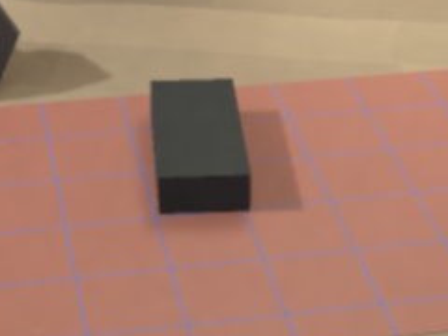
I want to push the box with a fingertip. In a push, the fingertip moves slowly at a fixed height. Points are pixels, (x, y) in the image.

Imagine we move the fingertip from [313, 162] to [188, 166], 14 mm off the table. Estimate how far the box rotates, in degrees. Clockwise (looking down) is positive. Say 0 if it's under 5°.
37
